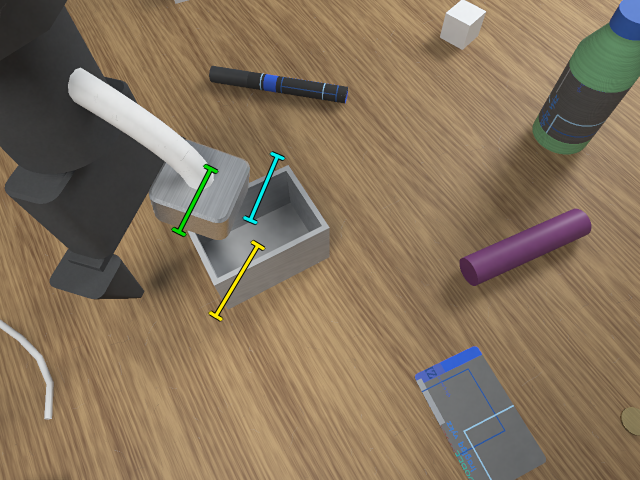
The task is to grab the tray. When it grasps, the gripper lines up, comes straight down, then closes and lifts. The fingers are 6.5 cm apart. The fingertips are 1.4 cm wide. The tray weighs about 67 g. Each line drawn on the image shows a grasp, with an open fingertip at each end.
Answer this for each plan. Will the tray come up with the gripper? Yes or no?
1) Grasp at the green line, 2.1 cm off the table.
No
